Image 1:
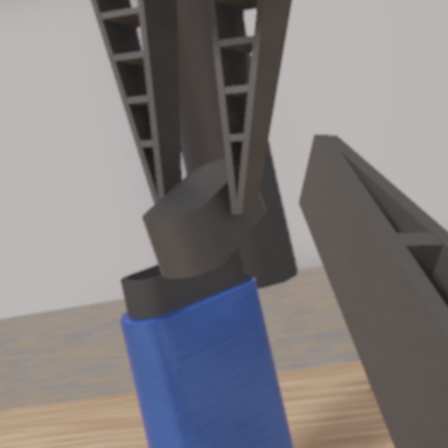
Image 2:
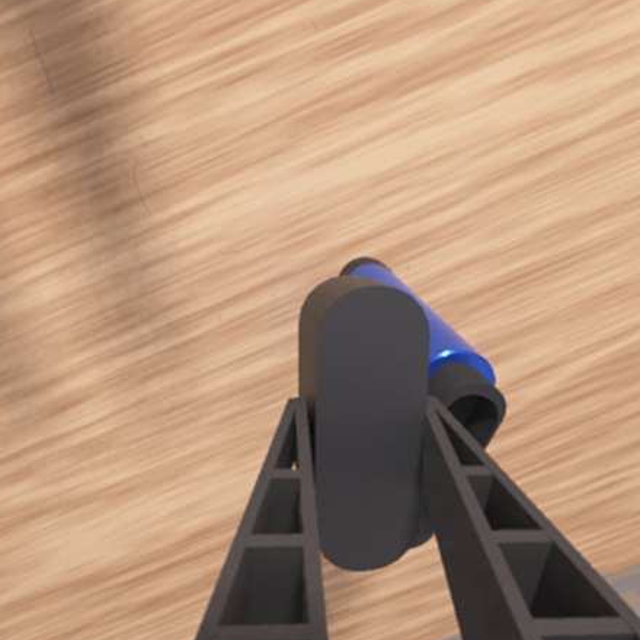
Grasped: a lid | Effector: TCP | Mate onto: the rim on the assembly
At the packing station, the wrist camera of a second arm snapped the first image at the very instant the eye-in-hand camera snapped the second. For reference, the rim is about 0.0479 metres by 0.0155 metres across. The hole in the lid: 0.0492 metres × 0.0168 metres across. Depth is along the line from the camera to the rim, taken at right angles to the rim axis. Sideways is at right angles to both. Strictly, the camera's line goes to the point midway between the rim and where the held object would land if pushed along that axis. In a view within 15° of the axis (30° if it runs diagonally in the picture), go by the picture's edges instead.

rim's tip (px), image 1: (180, 261)
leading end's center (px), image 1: (216, 240)
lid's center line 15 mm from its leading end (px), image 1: (200, 193)
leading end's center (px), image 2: (346, 405)
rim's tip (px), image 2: (440, 471)
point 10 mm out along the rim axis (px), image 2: (456, 496)
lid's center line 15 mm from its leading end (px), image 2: (367, 432)
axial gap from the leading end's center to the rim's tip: 11.1 mm
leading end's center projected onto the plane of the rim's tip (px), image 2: (335, 381)
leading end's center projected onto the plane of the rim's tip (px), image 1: (224, 277)
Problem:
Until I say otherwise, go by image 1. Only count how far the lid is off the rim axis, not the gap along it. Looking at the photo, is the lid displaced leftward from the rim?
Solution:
No
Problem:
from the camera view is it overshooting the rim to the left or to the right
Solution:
to the right
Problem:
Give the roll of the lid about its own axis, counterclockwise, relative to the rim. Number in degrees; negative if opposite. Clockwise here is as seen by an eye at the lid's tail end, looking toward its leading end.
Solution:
22
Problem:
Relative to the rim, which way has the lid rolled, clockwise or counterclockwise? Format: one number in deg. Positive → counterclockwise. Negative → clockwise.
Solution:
22
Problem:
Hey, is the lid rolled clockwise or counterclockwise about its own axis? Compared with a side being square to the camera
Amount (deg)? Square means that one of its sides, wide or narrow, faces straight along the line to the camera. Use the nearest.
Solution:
clockwise, 28°
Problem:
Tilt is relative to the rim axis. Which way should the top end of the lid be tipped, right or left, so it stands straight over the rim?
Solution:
It should be tipped right.
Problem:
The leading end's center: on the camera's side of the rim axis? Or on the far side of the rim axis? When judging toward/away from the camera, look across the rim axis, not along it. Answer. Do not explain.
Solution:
camera's side
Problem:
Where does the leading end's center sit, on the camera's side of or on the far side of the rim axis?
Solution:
camera's side
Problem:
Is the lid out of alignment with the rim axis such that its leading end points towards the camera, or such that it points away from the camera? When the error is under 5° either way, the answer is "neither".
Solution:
away
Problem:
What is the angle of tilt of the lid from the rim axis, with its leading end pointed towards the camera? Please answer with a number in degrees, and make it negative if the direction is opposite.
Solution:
-8
